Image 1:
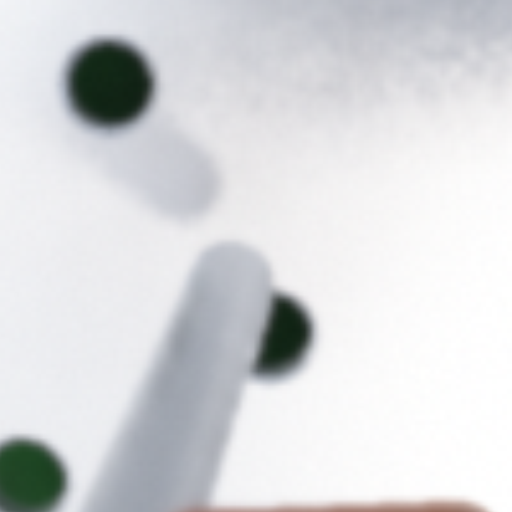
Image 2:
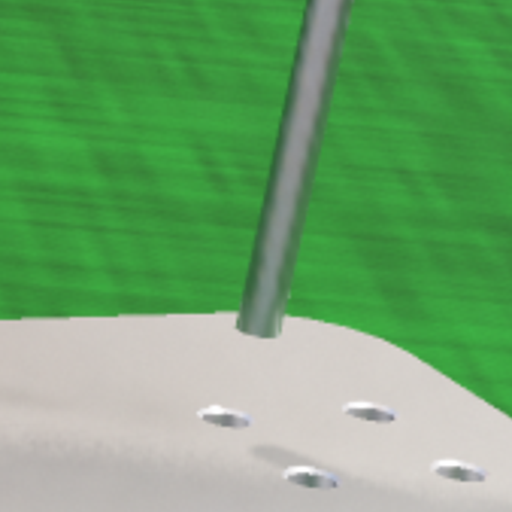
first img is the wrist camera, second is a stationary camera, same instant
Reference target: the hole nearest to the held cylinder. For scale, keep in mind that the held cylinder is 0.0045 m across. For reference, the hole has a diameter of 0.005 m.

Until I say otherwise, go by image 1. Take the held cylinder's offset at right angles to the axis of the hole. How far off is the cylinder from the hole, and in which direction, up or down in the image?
5.4 mm up

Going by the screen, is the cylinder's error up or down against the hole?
The error is up on the screen.

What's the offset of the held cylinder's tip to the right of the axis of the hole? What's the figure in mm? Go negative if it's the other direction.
-1.6

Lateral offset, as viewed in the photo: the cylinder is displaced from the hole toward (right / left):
Left

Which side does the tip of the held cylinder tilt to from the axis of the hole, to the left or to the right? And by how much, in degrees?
right, 3 degrees

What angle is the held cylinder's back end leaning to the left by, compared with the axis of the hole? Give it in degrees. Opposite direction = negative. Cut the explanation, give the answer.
3

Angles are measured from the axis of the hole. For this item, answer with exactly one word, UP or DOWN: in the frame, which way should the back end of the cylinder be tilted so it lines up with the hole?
UP

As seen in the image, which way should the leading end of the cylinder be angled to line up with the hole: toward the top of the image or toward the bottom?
bottom
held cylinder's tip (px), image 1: [231, 282]
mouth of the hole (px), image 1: [269, 336]
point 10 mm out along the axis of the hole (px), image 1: [264, 379]
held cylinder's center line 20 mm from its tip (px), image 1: [183, 408]
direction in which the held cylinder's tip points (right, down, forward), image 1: [0.04, -0.11, 0.99]
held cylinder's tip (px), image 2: [257, 331]
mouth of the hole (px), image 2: [226, 417]
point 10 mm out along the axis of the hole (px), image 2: [241, 323]
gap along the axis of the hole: 11.0 mm
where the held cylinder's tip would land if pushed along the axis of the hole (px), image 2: [240, 437]
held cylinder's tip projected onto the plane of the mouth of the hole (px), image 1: [239, 244]

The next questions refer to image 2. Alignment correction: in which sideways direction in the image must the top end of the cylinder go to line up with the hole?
Left

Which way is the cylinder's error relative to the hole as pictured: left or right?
Right

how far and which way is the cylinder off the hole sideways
1.7 mm right
